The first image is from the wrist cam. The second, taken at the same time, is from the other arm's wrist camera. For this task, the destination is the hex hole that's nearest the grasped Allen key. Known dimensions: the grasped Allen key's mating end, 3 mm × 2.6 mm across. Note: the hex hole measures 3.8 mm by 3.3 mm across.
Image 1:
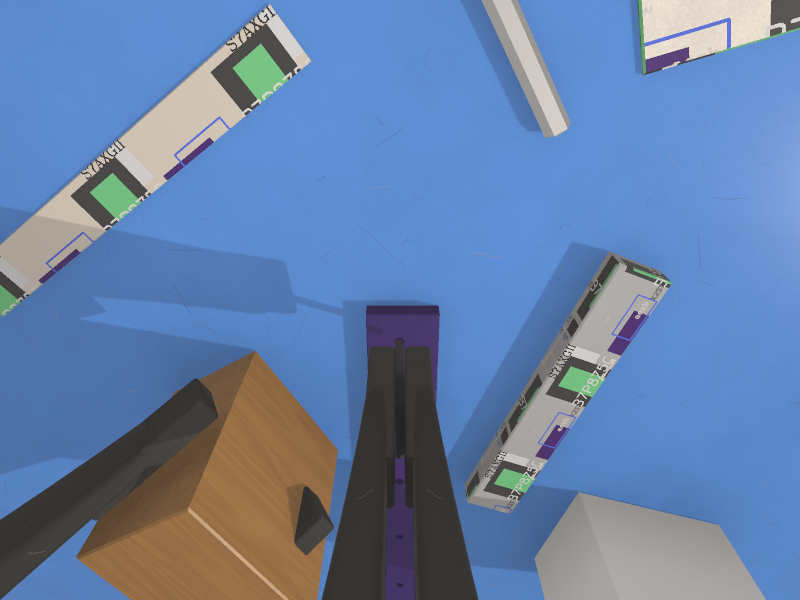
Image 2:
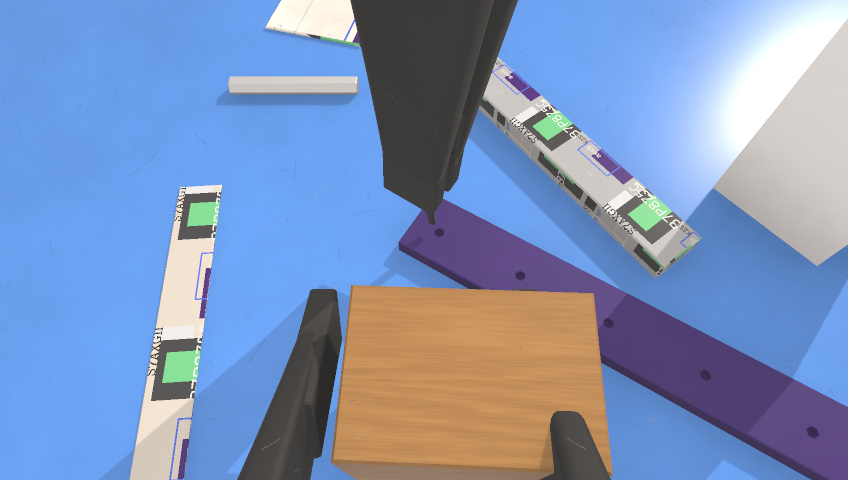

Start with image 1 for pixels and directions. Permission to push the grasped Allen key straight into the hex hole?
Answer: Not yet. Tilt the grasped Allen key's tail end 8° to the far side, pivoting on its tip. Move the grasped Allen key 3 mm to the far side. Then push it straight in.
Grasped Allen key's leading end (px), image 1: (399, 343)
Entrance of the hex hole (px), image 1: (399, 342)
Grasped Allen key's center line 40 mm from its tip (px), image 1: (400, 404)
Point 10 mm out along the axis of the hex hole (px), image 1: (399, 358)
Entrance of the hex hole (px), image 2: (439, 232)
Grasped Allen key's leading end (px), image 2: (432, 222)
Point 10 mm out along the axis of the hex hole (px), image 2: (439, 219)
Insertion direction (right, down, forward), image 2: [0.02, 0.47, 0.88]
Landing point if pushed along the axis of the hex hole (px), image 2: (432, 228)
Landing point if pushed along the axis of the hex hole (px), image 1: (399, 335)

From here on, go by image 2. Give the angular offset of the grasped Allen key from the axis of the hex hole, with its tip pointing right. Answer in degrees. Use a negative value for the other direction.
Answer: 7
